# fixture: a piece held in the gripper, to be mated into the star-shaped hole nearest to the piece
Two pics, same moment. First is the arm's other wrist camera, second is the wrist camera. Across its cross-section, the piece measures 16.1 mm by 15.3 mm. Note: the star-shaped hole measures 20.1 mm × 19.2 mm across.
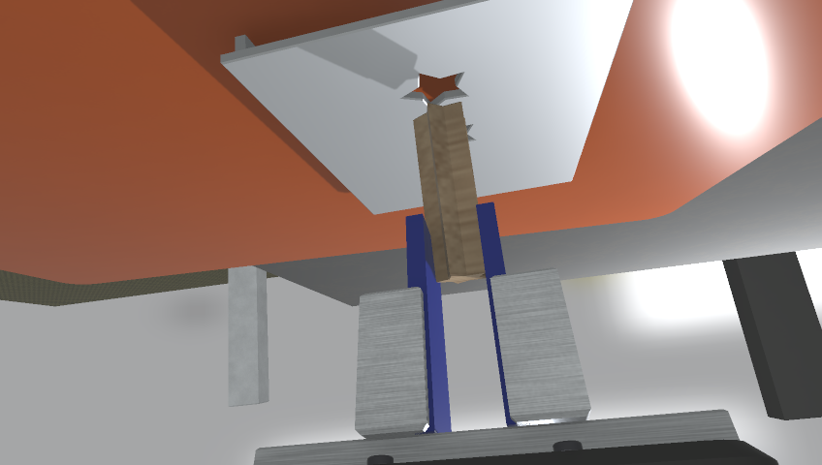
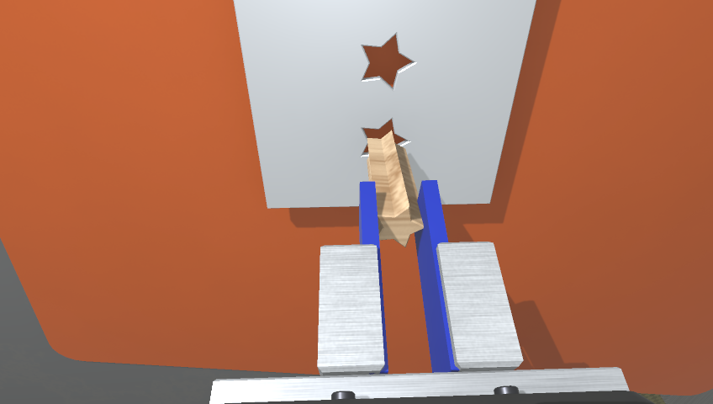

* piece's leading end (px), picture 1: (440, 113)
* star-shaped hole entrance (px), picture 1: (436, 90)
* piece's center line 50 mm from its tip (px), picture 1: (463, 278)
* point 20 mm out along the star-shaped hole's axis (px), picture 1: (444, 151)
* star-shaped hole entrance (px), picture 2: (382, 142)
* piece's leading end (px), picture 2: (384, 148)
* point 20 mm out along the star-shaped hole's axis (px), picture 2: (387, 166)
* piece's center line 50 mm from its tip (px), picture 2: (398, 227)
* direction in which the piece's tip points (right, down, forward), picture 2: [-0.03, -0.58, 0.82]
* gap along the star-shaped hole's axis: 7.2 mm
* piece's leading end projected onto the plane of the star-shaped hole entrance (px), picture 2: (382, 140)
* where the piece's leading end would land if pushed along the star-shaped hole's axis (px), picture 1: (437, 92)
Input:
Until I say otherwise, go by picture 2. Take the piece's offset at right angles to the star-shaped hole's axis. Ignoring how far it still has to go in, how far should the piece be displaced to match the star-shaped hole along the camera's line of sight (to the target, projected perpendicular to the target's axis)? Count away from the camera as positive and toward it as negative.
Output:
+0.9 mm
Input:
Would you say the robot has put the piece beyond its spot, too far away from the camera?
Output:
No
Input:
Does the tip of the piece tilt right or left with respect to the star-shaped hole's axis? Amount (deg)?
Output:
0°
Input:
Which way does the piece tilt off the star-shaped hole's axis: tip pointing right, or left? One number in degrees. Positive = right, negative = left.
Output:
0
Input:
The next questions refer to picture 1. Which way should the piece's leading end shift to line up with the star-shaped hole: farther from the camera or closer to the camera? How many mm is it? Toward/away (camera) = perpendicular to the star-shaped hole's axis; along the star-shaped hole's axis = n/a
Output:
closer, 0.8 mm
